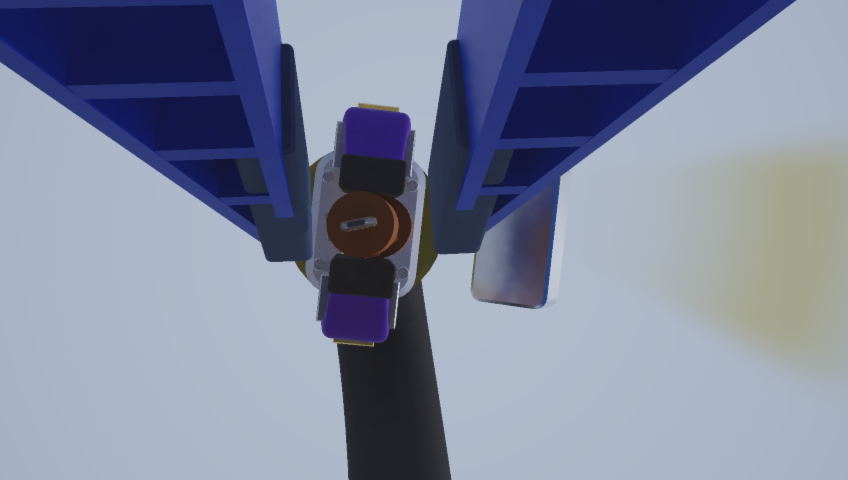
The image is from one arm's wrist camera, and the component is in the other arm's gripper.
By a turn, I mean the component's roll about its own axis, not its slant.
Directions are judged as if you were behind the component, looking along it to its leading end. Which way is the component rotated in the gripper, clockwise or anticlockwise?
Clockwise
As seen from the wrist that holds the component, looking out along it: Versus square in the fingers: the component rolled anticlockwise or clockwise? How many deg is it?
Clockwise, 18°
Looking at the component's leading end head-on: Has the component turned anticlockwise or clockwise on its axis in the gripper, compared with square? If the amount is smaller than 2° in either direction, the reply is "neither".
Anticlockwise
